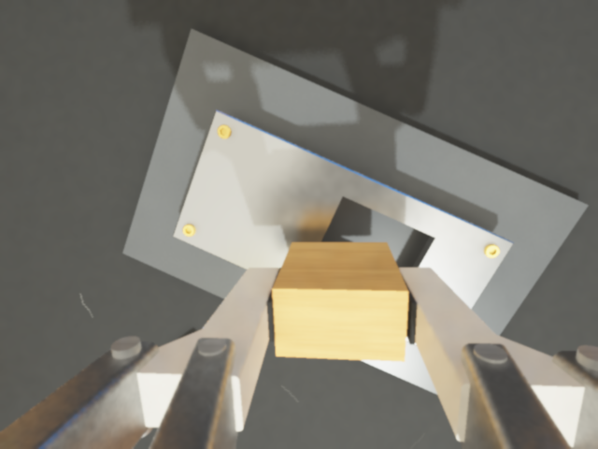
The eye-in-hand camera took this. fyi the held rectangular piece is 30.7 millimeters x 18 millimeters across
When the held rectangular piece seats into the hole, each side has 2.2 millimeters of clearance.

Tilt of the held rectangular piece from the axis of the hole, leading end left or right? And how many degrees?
1° right
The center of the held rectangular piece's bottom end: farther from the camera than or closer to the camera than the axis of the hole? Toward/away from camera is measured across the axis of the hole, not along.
Farther
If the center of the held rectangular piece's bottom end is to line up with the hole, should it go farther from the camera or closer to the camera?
Closer
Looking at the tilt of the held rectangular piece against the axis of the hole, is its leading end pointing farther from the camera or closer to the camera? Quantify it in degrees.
1° closer
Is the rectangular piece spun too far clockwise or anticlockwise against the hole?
anticlockwise
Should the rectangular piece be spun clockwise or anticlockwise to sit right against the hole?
clockwise
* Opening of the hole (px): [374, 245]
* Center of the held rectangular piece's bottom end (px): [338, 268]
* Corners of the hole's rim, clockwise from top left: [342, 196], [435, 237], [404, 291], [316, 252]
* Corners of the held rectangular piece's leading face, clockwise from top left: [291, 242], [387, 242], [385, 293], [293, 292]
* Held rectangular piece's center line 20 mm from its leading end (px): [338, 294]
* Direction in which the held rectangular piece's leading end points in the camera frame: [0.12, -0.26, 0.96]
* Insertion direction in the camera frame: [0.11, -0.24, 0.96]
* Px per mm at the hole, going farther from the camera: 2.7
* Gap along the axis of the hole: 10.0 mm
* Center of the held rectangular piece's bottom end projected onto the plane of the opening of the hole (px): [338, 258]
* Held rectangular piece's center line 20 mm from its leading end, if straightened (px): [339, 293]
